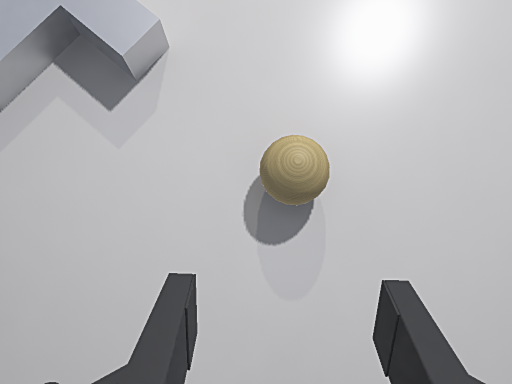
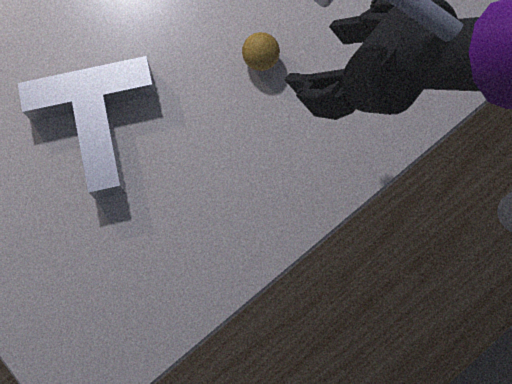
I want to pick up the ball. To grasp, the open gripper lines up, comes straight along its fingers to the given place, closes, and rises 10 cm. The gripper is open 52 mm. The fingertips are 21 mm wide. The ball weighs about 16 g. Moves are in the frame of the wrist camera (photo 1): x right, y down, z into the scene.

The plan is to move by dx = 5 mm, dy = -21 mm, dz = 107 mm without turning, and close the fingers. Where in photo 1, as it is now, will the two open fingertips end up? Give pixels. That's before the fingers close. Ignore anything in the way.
(234, 212) and (331, 215)

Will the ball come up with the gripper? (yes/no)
no

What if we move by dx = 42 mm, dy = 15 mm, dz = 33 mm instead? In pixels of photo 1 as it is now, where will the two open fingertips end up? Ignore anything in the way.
(323, 321) and (465, 325)

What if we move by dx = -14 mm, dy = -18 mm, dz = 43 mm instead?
(175, 228) and (309, 232)
